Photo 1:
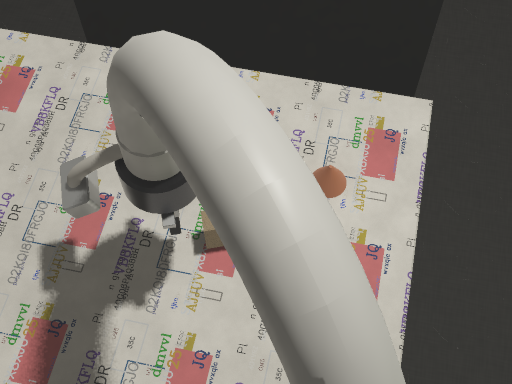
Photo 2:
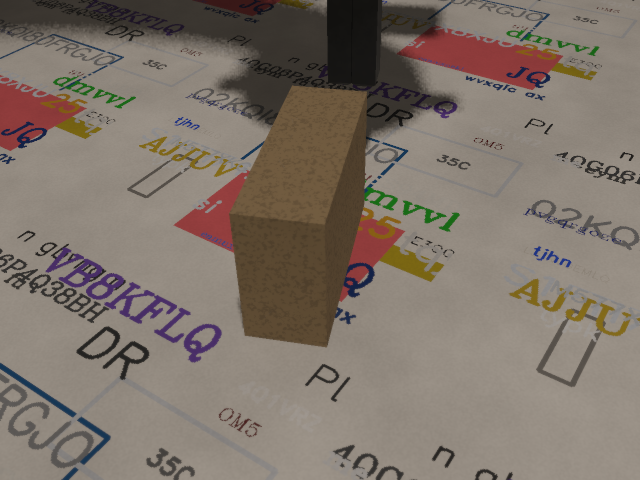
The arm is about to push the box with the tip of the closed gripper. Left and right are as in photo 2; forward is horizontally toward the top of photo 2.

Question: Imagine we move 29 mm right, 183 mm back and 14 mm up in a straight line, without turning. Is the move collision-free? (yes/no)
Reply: no
